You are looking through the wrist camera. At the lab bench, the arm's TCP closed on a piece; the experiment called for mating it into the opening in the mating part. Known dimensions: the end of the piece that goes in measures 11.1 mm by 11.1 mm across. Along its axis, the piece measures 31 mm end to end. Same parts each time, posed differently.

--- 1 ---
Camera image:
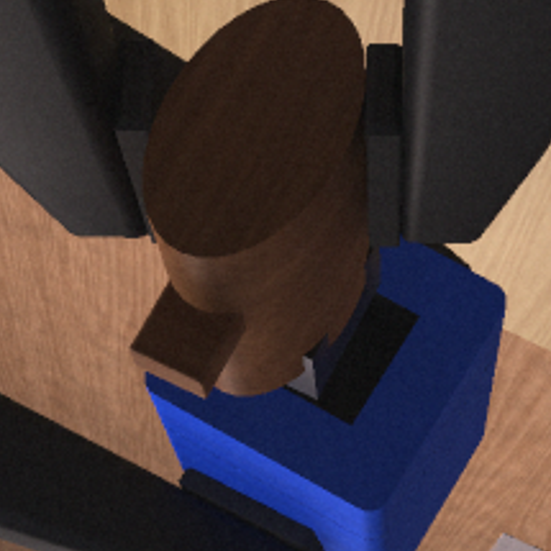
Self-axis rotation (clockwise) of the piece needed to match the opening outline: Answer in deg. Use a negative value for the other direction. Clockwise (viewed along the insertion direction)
+4
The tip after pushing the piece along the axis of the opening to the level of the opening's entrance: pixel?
[298, 377]

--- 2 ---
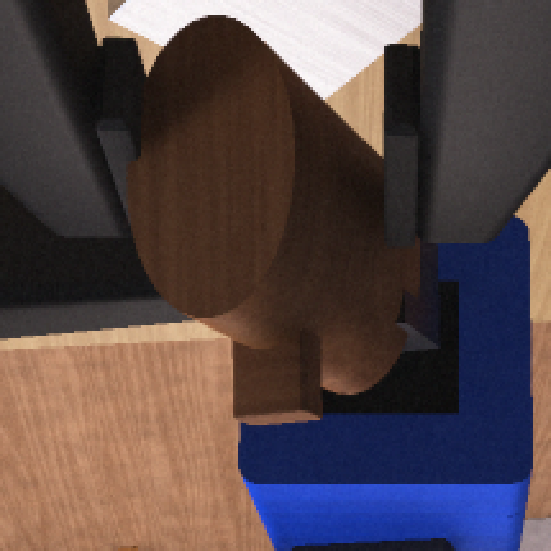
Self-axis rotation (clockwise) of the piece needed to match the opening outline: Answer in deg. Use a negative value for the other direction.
0
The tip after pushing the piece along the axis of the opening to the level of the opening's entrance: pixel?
[390, 326]

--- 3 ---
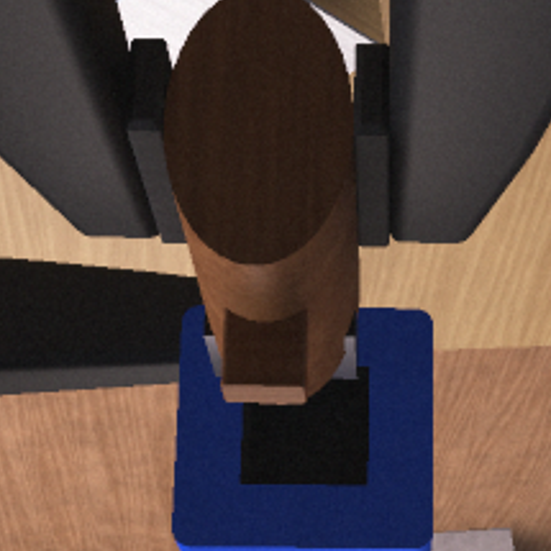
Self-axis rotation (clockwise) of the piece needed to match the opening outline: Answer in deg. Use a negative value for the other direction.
0
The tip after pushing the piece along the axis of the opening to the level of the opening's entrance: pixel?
[305, 424]

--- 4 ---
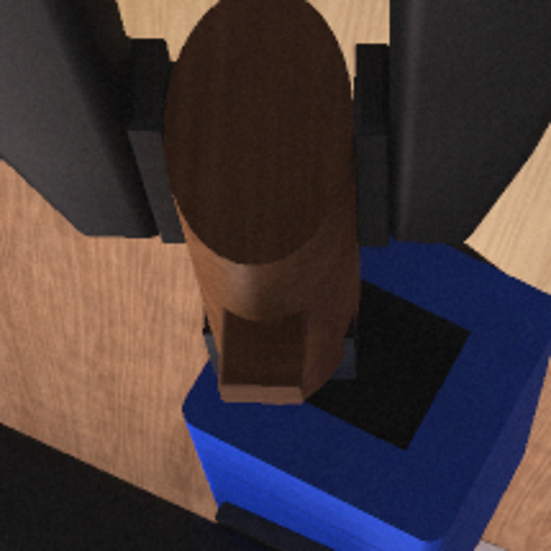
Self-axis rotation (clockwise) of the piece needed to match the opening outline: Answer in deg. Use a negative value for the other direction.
+26
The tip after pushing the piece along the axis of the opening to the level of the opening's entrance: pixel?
[293, 348]

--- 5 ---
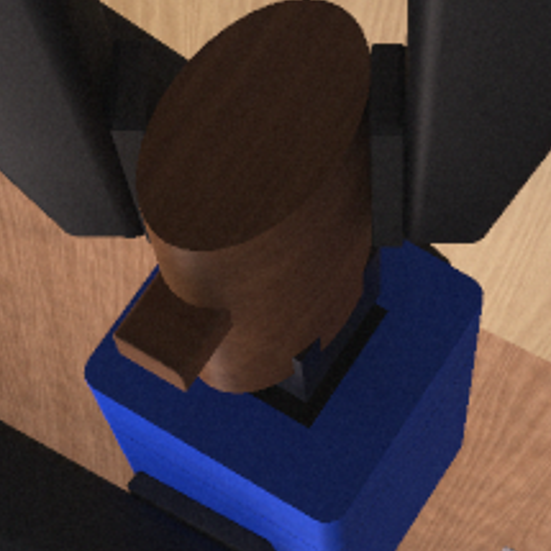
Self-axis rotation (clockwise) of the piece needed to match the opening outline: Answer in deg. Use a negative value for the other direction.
0
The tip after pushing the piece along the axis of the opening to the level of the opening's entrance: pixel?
[288, 330]
